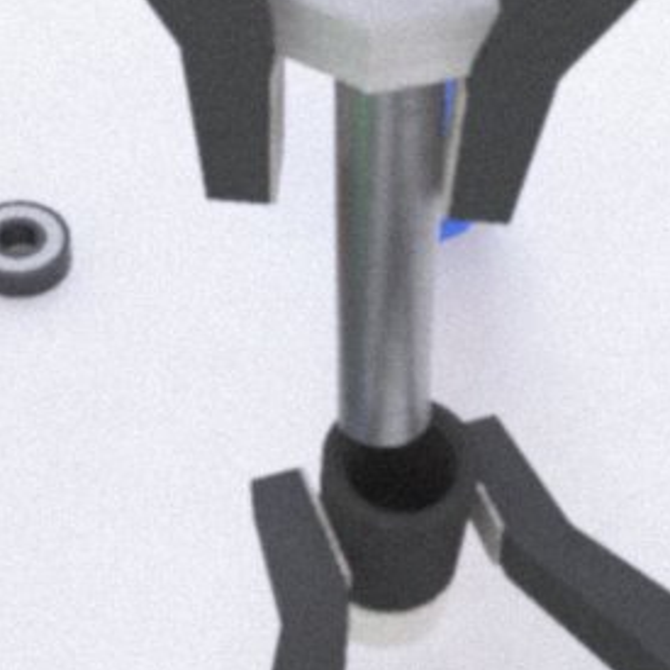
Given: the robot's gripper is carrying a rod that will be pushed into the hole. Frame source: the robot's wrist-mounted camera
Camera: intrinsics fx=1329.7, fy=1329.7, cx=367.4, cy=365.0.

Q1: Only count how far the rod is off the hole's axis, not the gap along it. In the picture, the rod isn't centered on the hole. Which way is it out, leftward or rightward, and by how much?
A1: Leftward, 3.4 mm
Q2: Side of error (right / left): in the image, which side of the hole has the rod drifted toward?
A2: Left
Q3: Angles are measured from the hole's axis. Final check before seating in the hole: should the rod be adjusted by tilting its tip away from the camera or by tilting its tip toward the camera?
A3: It should be adjusted by tilting its tip 13.6° away from the camera.
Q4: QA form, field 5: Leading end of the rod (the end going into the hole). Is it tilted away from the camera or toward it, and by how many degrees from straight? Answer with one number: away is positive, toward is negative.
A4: -13.6°
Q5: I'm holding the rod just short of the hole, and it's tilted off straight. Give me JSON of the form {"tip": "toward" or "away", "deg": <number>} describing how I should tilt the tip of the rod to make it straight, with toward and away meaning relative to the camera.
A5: {"tip": "away", "deg": 13.6}
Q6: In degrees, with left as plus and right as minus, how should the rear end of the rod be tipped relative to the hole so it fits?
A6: -4.6°
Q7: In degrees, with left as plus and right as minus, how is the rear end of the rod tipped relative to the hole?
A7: +4.6°
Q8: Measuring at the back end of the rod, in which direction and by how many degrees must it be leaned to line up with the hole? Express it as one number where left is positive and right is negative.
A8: -4.6°
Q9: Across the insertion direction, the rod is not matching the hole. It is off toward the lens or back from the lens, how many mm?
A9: Back from the lens, 3.5 mm.
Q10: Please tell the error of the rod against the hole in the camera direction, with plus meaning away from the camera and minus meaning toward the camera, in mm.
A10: +3.5 mm
